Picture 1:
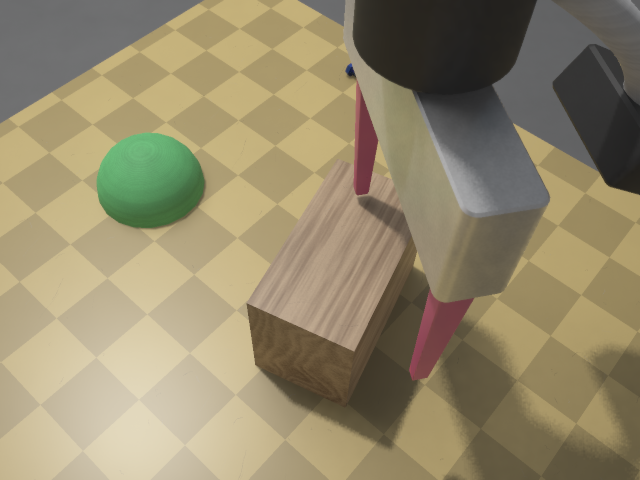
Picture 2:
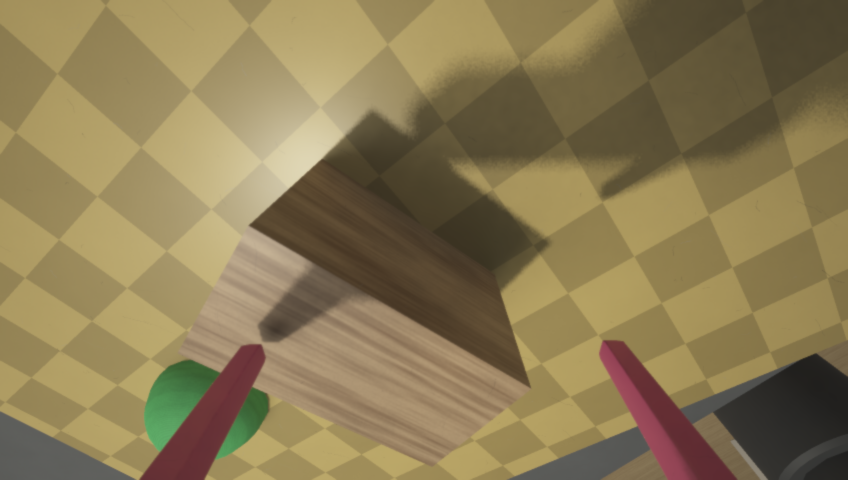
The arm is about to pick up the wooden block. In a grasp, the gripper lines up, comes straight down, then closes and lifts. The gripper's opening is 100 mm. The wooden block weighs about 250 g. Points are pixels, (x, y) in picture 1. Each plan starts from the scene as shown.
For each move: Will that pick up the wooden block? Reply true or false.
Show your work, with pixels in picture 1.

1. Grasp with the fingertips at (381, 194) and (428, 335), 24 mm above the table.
Way in: clear.
The fingers overlap it by 48 mm from their tips.
They meet a corner or a slope.
That's too steep for friction to hold.
Answer: false

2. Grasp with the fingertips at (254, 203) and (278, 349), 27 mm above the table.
Way in: a finger hits the wooden block at (269, 310).
Answer: false

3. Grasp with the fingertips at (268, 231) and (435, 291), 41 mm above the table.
Way in: clear.
The fingers overlap it by 31 mm from their tips.
Width at the pads: 56 mm
Once gripped, the pads press on it head-on.
Weight: about 250 g
Center of mass: (341, 282), 12 mm horizontally from the middle of where it's gripped
The pads can hold that.
Answer: true
